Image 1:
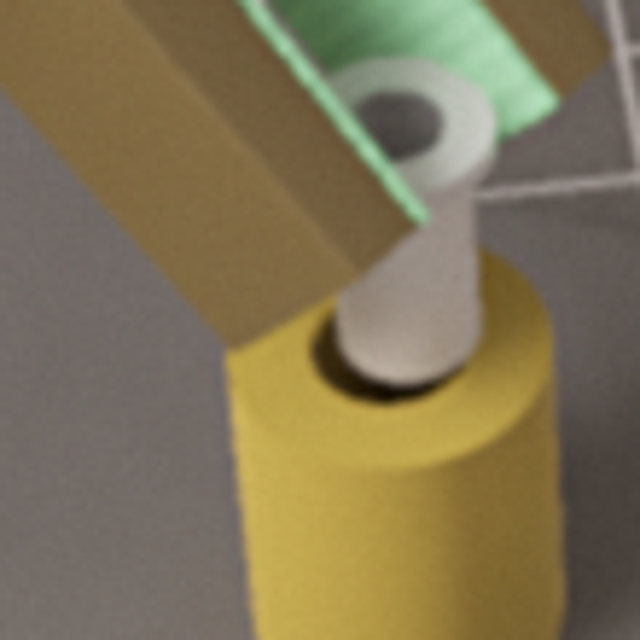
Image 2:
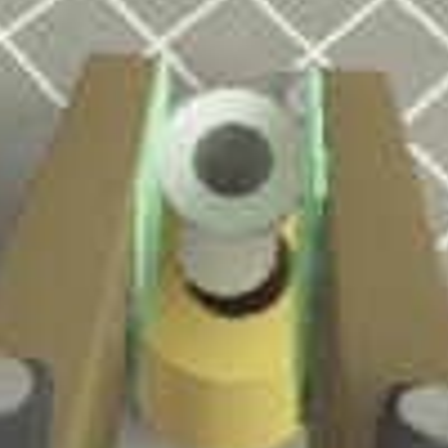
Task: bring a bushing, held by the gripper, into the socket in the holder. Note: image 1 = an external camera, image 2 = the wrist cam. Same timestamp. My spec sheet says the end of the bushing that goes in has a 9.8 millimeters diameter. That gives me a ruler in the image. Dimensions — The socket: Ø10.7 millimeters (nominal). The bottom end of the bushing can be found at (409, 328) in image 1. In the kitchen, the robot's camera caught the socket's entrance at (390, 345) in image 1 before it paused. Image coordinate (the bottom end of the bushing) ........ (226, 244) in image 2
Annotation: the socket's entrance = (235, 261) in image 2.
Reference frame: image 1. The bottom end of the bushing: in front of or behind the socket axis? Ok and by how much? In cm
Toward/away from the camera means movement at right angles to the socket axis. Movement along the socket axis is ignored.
0.00 cm
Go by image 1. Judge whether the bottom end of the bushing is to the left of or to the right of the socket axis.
Right
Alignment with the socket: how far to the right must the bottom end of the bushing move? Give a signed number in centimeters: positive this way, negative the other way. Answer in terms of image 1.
-0.15
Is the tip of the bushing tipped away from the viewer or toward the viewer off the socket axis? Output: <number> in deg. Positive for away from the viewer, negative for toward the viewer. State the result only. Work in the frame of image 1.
0
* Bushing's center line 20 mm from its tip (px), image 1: (395, 125)
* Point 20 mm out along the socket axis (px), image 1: (374, 143)
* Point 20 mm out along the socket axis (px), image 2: (242, 178)
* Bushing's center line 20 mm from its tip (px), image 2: (232, 159)
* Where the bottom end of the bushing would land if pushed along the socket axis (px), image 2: (226, 250)
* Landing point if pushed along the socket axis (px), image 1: (410, 344)
